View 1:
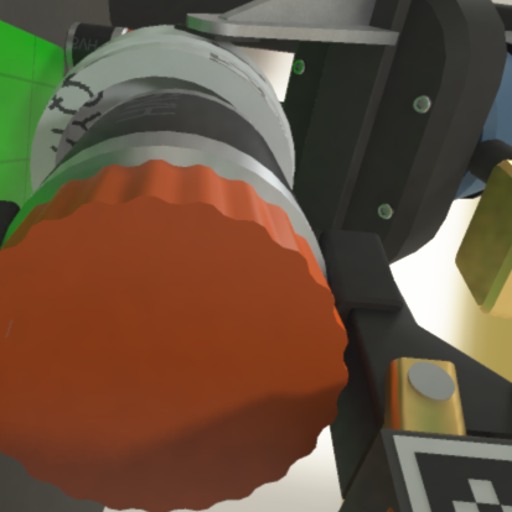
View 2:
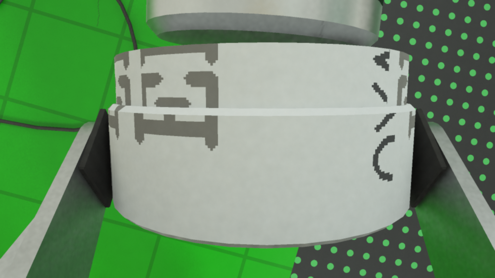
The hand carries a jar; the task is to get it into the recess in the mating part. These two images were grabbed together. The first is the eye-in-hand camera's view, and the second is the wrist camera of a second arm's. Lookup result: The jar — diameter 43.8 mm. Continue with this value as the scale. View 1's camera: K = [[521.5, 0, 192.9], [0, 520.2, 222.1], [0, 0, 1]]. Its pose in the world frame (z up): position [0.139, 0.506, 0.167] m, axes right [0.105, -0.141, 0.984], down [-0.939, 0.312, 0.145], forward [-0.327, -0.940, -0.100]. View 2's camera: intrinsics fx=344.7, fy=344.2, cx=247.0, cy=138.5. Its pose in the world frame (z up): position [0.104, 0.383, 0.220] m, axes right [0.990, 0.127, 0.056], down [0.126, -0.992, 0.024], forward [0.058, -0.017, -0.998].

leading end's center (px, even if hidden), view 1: [174, 192]
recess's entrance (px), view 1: [160, 184]
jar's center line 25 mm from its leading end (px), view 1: [169, 241]
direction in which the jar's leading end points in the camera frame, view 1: [0.00, -0.39, 0.92]
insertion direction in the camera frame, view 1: [0.05, -0.45, 0.89]
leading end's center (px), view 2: [260, 46]
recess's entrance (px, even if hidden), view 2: [259, 62]
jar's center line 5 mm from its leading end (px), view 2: [262, 19]
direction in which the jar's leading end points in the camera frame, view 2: [-0.07, 0.98, 0.16]
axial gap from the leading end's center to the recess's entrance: 0.0029 m
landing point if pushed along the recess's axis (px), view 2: [260, 60]
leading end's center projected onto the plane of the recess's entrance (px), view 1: [175, 187]
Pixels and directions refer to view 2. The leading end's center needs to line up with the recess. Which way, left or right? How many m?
0.0001 m left
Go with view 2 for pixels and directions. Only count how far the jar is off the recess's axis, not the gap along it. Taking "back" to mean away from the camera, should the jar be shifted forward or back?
back
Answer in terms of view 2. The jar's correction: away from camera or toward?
Away from the camera.
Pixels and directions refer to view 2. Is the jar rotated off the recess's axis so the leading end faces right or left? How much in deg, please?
4° left
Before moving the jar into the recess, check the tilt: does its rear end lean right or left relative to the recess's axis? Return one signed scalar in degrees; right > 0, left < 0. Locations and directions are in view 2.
4
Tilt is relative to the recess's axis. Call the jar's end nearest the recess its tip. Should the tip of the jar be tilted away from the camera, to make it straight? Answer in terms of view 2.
No
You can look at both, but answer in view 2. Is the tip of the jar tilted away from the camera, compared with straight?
Yes
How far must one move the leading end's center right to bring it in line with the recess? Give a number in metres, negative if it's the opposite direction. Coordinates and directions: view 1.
-0.0033
